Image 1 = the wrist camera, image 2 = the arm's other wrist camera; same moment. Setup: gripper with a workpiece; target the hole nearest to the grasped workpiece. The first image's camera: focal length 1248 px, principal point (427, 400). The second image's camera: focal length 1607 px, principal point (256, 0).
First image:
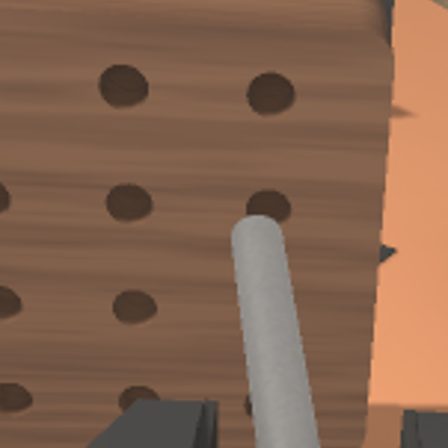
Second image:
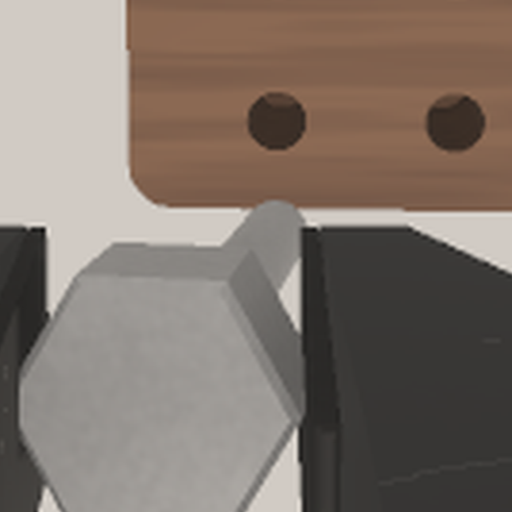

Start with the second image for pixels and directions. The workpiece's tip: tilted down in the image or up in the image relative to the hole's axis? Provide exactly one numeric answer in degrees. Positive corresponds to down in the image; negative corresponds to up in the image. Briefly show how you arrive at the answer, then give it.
Tip at (276, 231)
50 mm back along its center line: (152, 406)
If it were straight, that would be at (251, 504)
The difference has a component of 92.6 px up in the image
At about 17.74 px/mm, that's 92.6 / 17.74 = 5.2 mm
Its back end leans asin(5.2 / 50) = 6° that way, so its tip points down in the image
Final answer: 6

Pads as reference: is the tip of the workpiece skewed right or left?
right

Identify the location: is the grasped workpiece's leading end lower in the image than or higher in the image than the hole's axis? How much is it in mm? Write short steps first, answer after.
Tip at (276, 231), hole at (276, 121)
Gap along the axis ≈ 40.2 mm
Pushed straight in, it lands at (286, 123)
Its miss has a component of 2.3 px down in the image
Scale that way ≈ 9.01 px/mm
Offset = 2.3 / 9.01 = 0.3 mm
Final answer: lower, 0.3 mm

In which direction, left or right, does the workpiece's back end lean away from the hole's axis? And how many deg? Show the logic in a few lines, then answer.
Tip at (276, 231)
50 mm back along its center line: (152, 406)
If it were straight, that would be at (251, 504)
The difference has a component of 99.2 px left
At about 18.57 px/mm, that's 99.2 / 18.57 = 5.3 mm
Its back end leans asin(5.3 / 50) = 6° that way, so its tip points right
Final answer: left, 6°

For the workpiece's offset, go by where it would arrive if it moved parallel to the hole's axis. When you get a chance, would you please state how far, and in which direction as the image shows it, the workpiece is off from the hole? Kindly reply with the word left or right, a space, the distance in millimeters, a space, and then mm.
right 1.1 mm

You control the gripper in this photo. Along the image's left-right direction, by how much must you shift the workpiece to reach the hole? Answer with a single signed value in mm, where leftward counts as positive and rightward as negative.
+1.1 mm
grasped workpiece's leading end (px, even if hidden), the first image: (256, 233)
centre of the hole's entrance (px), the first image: (271, 95)
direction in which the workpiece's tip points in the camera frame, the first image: [-0.18, -0.66, 0.73]
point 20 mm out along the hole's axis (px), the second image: (271, 167)
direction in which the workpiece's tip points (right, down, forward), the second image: [0.15, -0.04, 0.99]
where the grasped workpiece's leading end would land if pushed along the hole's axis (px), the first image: (263, 93)
